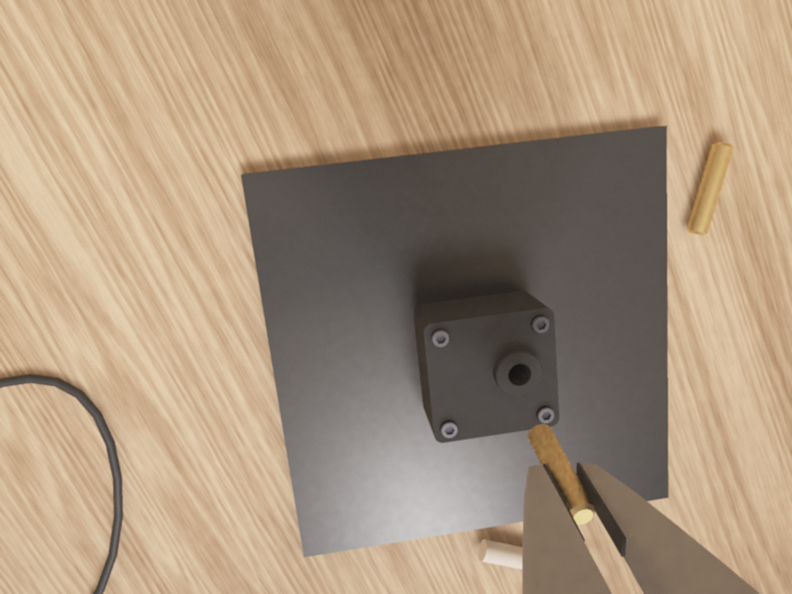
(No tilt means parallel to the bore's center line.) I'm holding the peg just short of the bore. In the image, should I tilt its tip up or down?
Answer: Down

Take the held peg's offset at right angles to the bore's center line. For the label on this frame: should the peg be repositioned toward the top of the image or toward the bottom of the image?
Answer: Top

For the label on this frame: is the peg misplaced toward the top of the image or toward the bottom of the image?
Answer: Bottom

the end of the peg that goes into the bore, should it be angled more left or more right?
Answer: right

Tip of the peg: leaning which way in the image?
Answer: Left

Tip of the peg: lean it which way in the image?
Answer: Right
